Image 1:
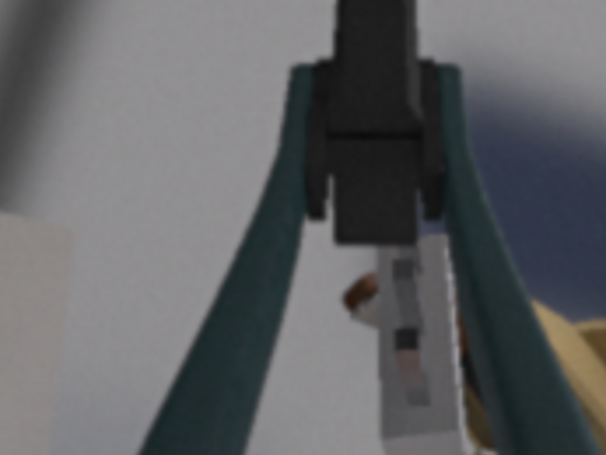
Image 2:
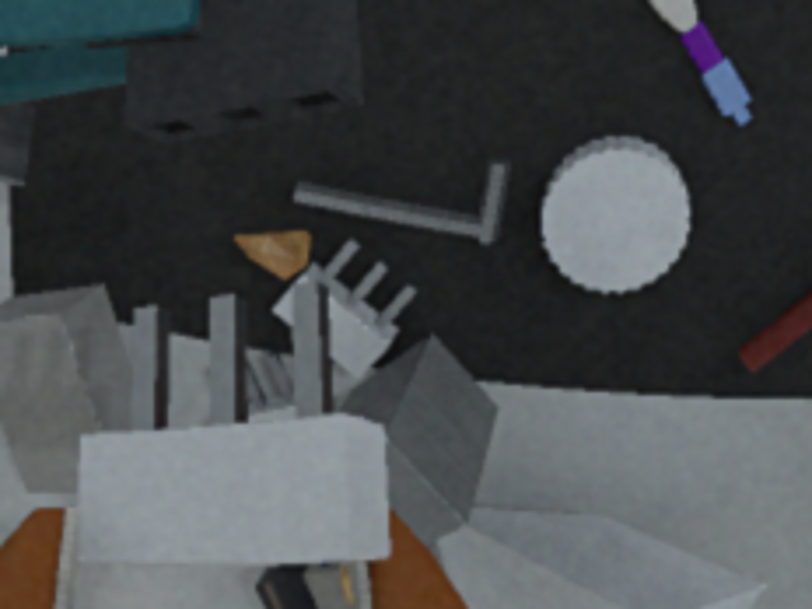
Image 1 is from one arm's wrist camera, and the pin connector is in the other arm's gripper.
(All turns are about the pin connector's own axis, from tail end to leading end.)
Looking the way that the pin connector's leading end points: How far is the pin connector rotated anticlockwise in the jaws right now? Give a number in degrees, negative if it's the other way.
29.7
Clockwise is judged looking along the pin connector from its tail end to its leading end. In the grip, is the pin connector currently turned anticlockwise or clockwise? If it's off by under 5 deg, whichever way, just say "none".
Anticlockwise
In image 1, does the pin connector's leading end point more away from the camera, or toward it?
Toward
